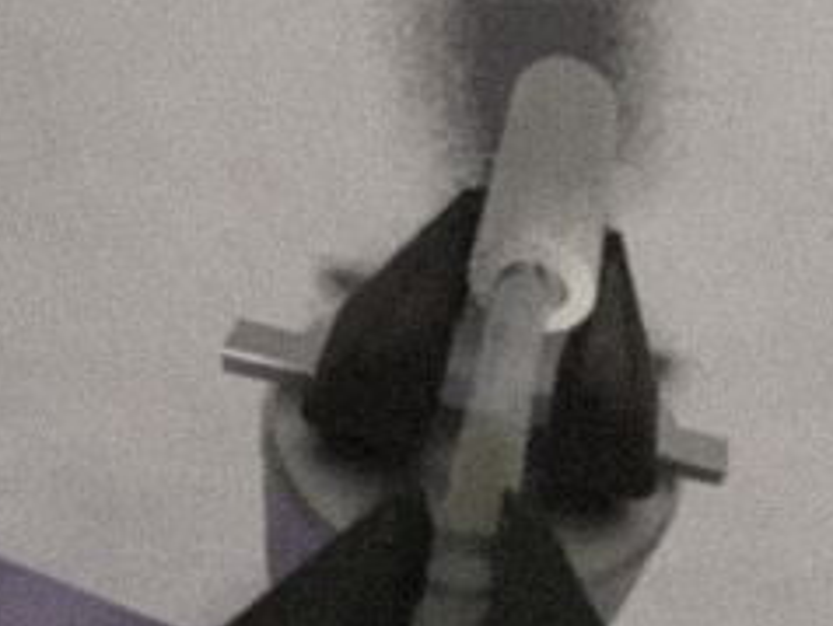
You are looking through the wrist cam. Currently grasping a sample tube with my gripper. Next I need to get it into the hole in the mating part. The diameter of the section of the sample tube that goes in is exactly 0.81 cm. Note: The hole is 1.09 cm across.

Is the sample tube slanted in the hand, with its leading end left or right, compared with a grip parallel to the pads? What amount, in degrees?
right, 4°
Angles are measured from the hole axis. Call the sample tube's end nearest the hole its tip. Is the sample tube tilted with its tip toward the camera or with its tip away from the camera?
It's tilted 7° with its tip toward the camera.
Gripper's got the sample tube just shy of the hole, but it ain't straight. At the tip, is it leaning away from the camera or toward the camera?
Toward
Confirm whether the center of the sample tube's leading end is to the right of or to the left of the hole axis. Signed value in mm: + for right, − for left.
-1
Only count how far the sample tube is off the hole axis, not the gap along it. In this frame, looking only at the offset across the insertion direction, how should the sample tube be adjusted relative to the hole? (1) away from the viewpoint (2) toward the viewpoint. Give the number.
1
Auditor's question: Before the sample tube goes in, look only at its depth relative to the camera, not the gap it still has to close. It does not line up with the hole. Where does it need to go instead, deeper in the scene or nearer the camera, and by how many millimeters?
Deeper in the scene, 5 mm
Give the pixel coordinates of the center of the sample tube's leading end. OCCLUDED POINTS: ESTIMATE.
(528, 265)
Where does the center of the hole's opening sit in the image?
(532, 289)
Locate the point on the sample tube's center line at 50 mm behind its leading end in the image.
(464, 589)
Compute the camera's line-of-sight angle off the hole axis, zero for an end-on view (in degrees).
44°
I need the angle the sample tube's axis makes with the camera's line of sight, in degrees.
50°
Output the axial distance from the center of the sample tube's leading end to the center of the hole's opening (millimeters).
0 mm
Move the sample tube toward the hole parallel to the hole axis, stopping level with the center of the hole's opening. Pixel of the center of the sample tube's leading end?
(528, 263)
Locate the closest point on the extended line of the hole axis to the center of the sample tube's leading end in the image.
(532, 290)
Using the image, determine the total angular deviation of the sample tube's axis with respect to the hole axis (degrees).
7°
